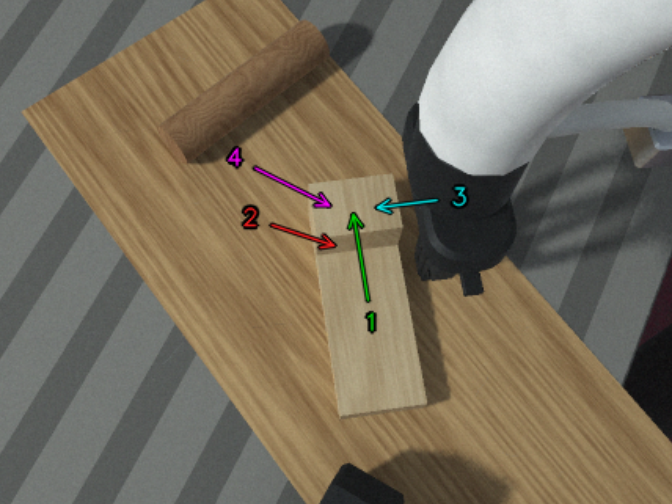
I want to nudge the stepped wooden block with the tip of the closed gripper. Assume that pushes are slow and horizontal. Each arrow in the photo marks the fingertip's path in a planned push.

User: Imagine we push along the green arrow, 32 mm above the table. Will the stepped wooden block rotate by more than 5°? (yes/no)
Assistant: no
